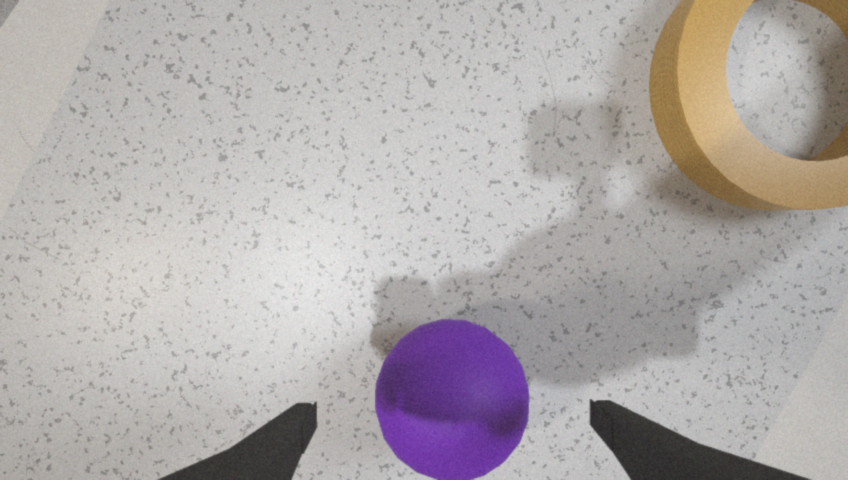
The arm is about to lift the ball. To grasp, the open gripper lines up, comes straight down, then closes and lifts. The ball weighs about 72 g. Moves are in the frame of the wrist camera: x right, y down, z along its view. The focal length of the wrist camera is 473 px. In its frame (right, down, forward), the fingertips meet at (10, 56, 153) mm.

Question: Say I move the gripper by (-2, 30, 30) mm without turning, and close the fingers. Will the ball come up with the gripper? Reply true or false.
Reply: false

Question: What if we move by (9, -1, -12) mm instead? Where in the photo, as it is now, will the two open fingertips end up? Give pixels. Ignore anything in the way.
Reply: (339, 425) and (634, 422)

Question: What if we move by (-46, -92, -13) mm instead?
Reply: (152, 118) and (450, 116)

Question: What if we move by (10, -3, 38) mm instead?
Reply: (363, 372) and (581, 370)

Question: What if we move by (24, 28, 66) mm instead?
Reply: (402, 421) and (592, 419)

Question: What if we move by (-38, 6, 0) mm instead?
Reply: (199, 433) and (472, 430)

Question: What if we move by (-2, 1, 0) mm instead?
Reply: (312, 418) and (584, 415)

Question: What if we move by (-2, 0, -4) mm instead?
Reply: (306, 419) and (586, 416)

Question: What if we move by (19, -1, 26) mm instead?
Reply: (382, 385) and (615, 383)
